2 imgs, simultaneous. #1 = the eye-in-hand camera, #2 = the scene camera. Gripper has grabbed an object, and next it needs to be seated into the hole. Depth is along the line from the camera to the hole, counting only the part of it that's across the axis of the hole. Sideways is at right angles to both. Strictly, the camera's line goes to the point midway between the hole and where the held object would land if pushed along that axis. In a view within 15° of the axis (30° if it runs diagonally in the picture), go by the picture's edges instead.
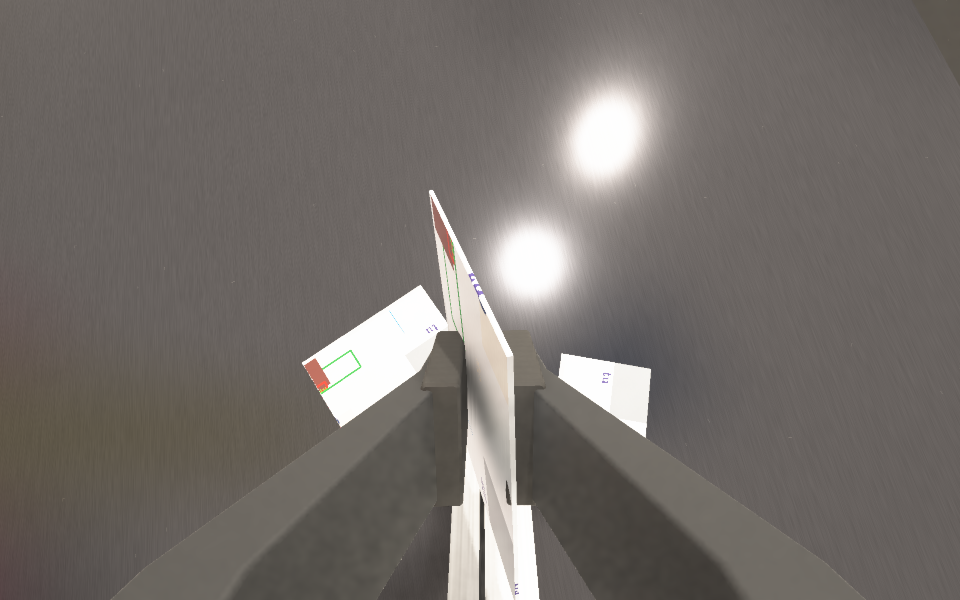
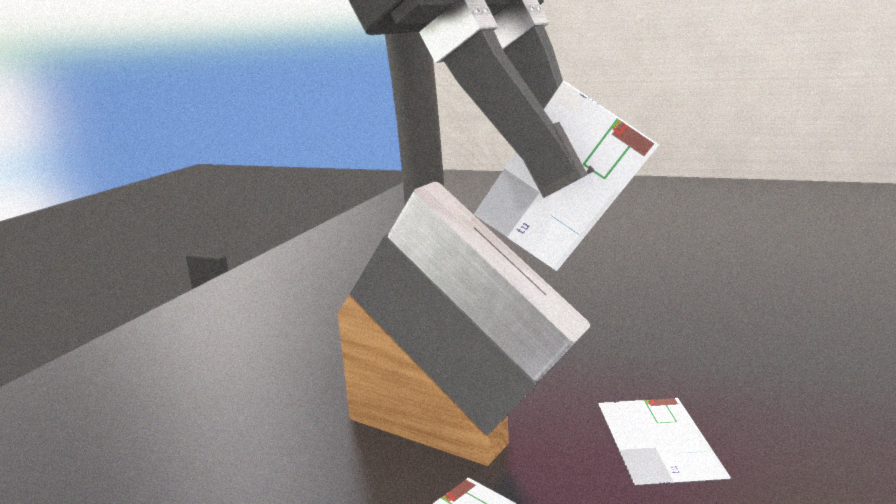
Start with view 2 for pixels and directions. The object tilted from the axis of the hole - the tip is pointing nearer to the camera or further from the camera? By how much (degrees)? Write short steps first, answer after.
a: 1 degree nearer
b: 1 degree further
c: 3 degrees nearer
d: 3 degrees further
If it were straight, the object would be seen about 59° from end-on
It's seen about 62° from end-on
Its back end leans 62 - 59 = 3° further from the camera, so its tip points nearer to the camera
Answer: c
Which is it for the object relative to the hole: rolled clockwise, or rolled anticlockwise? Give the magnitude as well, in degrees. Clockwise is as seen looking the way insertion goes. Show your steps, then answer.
Across its tip, its midline runs from (475, 215) to (554, 269)
Matched to the hole, that would run from (480, 211) to (550, 274)
So it's rolled about 16° anticlockwise
Answer: Anticlockwise, 16 degrees
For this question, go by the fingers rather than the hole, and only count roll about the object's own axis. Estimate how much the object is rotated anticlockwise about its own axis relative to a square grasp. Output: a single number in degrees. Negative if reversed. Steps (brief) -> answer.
Across its tip, its midline runs from (475, 215) to (554, 269)
Square in the fingers, that would run from (480, 211) to (550, 274)
So it's rolled about 16° anticlockwise
Answer: 16
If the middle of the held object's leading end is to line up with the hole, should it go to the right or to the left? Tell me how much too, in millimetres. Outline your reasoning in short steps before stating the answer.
Tip at (515, 242), hole at (509, 260)
Gap along the axis ≈ 12.0 mm
Pushed straight in, it lands at (503, 257)
Its miss has a component of 6.4 px to the left
Scale that way ≈ 1.83 px/mm
Offset = 6.4 / 1.83 = 3.5 mm
Answer: Right, 3.5 mm
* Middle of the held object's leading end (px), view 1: (486, 504)
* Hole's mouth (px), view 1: (481, 515)
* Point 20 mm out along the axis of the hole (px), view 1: (481, 478)
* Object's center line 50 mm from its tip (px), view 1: (474, 389)
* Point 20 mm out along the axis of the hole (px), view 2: (528, 235)
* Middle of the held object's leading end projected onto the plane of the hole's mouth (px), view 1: (486, 525)
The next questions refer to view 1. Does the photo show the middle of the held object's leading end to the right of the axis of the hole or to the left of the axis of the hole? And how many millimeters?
Right, 1.3 mm
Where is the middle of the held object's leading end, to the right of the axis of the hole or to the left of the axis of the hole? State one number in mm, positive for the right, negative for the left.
1.3
